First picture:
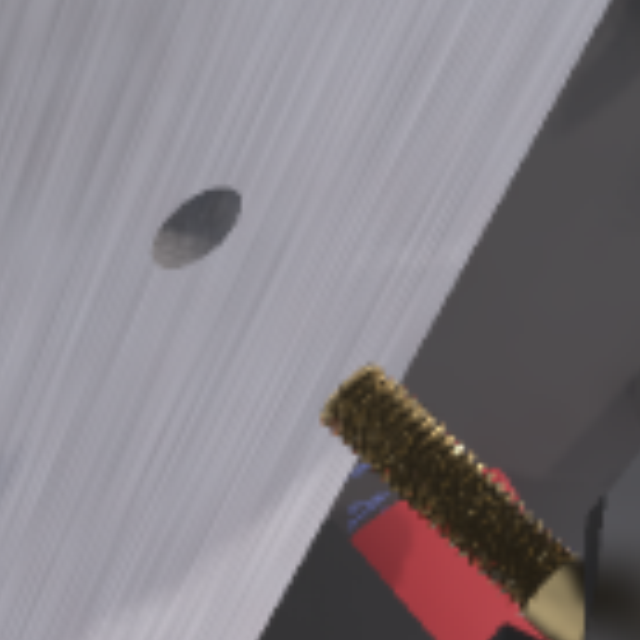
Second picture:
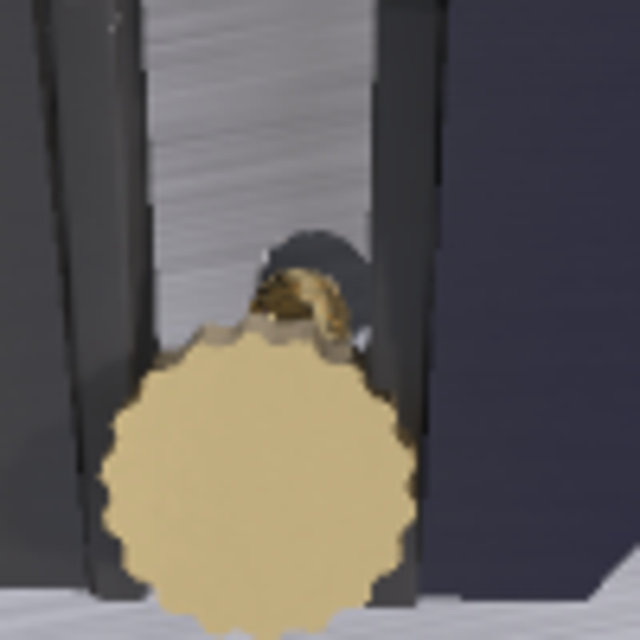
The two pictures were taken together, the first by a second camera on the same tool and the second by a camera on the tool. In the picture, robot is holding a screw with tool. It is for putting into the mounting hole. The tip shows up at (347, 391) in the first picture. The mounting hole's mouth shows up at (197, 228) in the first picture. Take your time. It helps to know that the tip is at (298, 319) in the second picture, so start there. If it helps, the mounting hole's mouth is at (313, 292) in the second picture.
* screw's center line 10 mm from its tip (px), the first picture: (469, 508)
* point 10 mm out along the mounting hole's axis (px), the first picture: (298, 343)
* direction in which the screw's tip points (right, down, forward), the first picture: [-0.72, -0.68, 0.10]
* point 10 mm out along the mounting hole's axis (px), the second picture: (308, 294)
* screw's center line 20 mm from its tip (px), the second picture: (275, 417)
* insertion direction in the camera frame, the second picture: [0.00, -0.20, 0.98]
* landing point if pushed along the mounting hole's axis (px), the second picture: (306, 314)
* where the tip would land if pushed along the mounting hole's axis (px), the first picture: (207, 232)
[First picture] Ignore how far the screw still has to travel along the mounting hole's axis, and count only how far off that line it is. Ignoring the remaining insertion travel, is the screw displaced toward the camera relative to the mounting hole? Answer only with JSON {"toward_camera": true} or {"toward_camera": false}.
{"toward_camera": false}
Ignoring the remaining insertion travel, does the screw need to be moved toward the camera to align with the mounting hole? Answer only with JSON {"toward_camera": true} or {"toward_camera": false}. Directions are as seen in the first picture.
{"toward_camera": true}
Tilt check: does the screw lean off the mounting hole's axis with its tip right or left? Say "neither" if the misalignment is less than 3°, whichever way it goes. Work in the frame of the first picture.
left
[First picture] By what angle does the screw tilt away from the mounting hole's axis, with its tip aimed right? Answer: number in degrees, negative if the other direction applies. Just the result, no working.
-5
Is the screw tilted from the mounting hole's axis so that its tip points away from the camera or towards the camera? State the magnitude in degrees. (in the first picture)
9° towards
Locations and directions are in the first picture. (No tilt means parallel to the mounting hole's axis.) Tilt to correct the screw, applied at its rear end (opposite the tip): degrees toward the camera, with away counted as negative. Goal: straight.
9°
